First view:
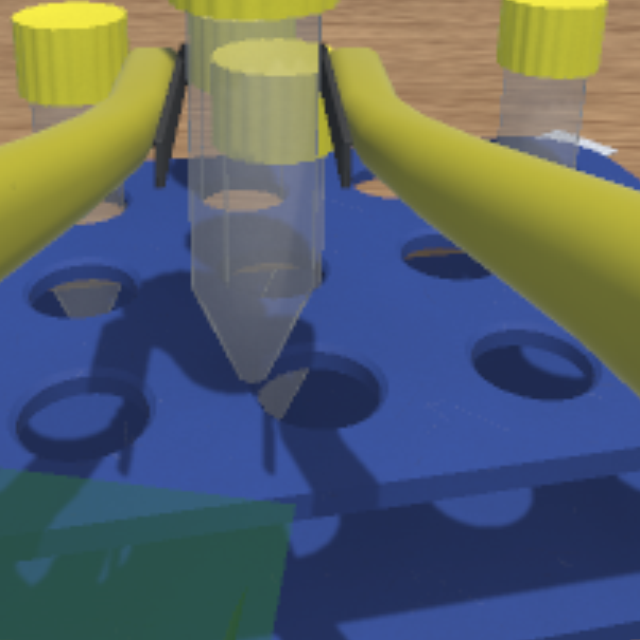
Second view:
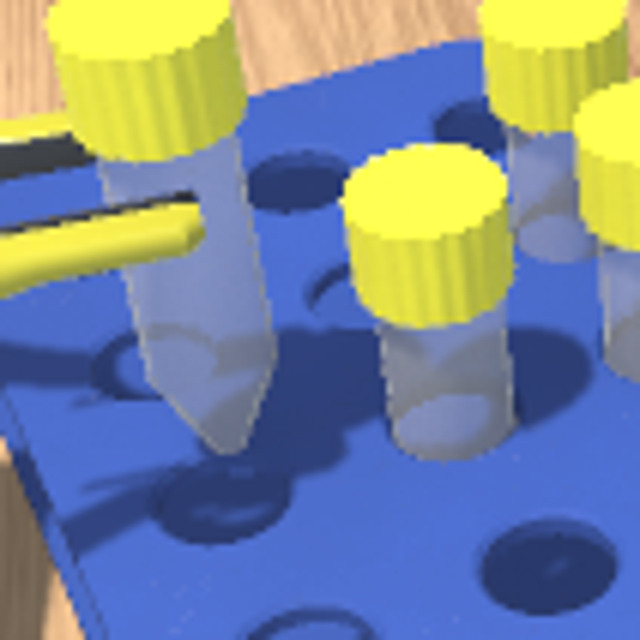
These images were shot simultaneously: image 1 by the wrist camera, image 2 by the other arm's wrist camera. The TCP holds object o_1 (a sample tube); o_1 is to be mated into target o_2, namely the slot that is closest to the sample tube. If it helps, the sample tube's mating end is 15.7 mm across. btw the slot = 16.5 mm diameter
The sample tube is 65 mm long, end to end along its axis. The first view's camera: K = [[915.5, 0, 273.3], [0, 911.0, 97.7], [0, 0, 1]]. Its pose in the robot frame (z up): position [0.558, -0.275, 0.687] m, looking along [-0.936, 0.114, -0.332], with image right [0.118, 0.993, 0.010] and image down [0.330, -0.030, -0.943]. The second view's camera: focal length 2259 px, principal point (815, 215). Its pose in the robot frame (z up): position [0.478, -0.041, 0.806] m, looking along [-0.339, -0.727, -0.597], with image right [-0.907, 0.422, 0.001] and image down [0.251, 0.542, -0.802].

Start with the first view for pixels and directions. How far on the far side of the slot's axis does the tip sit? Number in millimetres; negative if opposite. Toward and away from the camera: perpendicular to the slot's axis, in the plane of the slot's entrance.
1.5
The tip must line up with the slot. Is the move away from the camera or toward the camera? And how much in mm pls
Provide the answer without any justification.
1.5 mm toward
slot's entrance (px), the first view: (318, 383)
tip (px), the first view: (252, 373)
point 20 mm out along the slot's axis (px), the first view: (322, 248)
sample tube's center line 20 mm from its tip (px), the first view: (253, 240)
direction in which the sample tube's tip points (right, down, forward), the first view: [-0.01, 0.94, 0.33]
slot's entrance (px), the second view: (224, 493)
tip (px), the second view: (229, 445)
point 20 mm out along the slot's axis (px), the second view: (197, 372)
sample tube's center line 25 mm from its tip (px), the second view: (197, 292)
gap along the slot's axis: 0.1 mm
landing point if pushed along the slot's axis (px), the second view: (229, 445)
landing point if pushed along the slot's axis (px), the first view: (252, 374)
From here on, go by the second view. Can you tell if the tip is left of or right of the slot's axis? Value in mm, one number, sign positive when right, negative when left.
1.9
